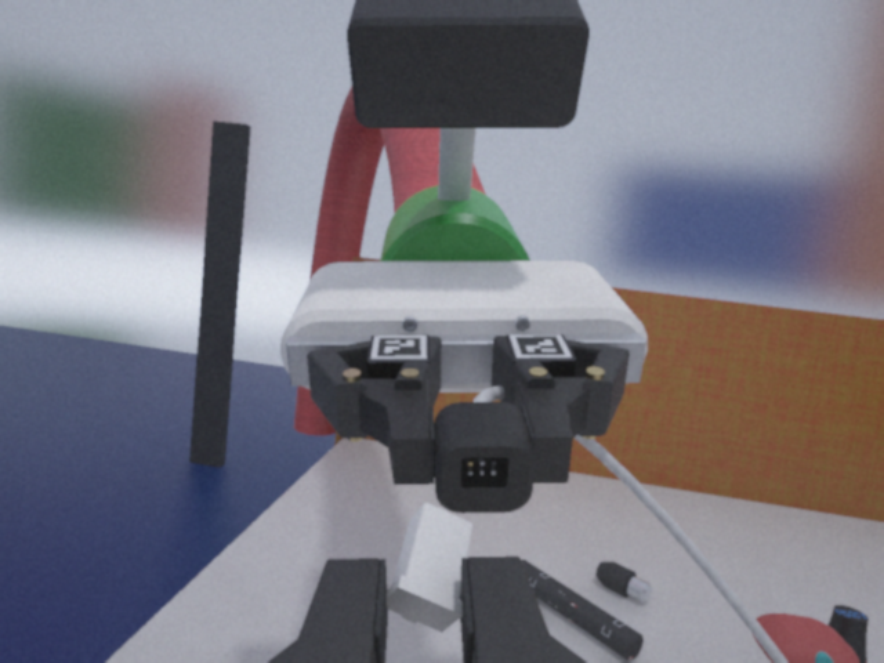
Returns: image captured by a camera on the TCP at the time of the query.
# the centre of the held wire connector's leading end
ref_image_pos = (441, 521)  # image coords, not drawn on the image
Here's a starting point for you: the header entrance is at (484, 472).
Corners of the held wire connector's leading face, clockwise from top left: (425, 500), (474, 523), (456, 541), (408, 520)
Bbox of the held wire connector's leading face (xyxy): [408, 500, 474, 541]
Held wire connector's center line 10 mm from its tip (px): (429, 573)
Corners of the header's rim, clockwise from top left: (461, 457), (509, 457), (507, 487), (460, 488)
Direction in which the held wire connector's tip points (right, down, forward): [0.21, -0.62, 0.76]
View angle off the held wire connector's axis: 57.1°
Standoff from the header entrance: 21 mm
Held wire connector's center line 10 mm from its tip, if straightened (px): (443, 563)

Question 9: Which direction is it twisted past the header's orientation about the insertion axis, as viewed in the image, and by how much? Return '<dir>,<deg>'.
clockwise,26.1

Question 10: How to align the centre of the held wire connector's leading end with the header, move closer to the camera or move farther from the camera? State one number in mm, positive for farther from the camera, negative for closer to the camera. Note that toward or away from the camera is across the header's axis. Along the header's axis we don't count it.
6

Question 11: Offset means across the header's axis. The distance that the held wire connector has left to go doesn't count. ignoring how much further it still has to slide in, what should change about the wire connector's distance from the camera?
make it farther

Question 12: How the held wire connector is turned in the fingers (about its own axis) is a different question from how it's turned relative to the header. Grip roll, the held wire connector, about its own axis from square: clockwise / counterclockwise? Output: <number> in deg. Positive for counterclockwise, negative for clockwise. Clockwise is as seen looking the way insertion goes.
-24.3

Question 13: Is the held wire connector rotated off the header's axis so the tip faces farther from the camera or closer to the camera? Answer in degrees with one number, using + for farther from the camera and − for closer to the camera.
-14.2

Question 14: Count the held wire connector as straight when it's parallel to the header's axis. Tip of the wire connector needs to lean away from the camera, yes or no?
Yes

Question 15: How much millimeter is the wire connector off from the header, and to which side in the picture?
9 mm to the left

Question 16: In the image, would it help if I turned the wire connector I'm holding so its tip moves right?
No
